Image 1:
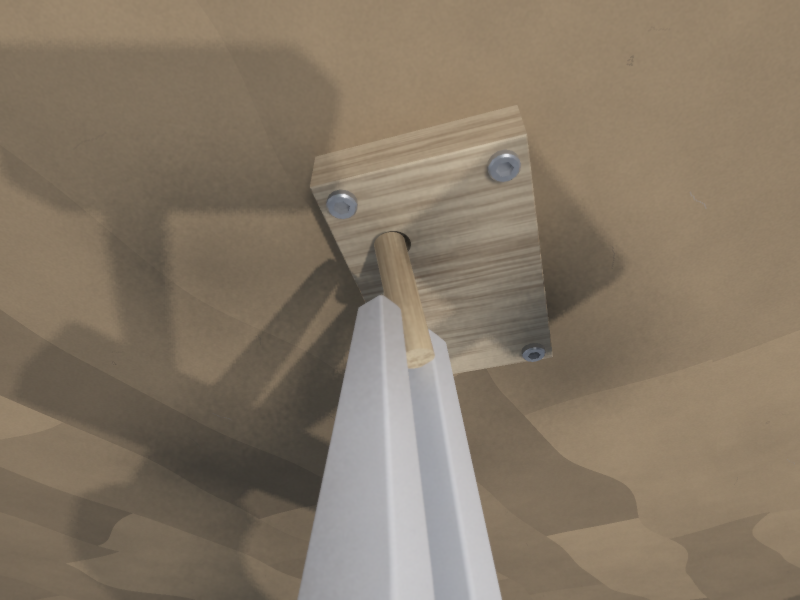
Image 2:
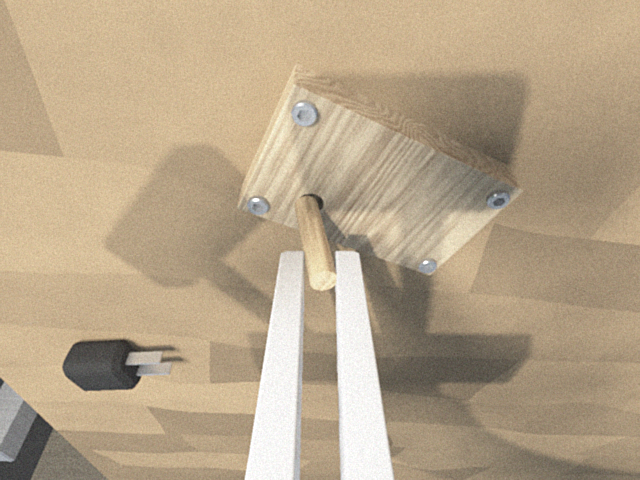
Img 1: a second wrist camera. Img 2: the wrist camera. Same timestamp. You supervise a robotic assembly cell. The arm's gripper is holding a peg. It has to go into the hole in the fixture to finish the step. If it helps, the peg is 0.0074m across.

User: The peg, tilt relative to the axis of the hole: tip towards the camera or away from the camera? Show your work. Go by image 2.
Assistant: Tip at (305, 205)
30 mm back along its center line: (322, 274)
If it were straight, that would be at (301, 280)
The difference has a component of 5.5 px towards the camera
At about 2.33 px/mm, that's 5.5 / 2.33 = 2.4 mm
Its tail end leans asin(2.4 / 30) = 5° that way, so its tip points away from the camera
Answer: away
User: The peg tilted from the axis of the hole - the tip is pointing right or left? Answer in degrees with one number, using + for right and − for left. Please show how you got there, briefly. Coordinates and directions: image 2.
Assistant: Tip at (305, 205)
30 mm back along its center line: (322, 274)
If it were straight, that would be at (301, 280)
The difference has a component of 20.6 px right
At about 3.78 px/mm, that's 20.6 / 3.78 = 5.4 mm
Its tail end leans asin(5.4 / 30) = 10° that way, so its tip points left
Answer: -10
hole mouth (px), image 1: (393, 244)
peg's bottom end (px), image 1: (389, 243)
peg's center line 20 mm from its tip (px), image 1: (405, 310)
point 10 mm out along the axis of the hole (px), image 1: (393, 273)
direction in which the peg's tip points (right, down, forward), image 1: [-0.19, -0.78, 0.60]
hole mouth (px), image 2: (310, 203)
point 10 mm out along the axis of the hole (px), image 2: (309, 225)
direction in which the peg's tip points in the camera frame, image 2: [-0.17, -0.67, 0.72]
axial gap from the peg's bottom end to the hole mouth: 0.9 mm
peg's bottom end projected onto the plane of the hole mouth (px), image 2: (306, 203)
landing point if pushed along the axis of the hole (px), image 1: (389, 240)
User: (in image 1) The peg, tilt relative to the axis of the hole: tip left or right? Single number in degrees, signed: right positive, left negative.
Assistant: -10
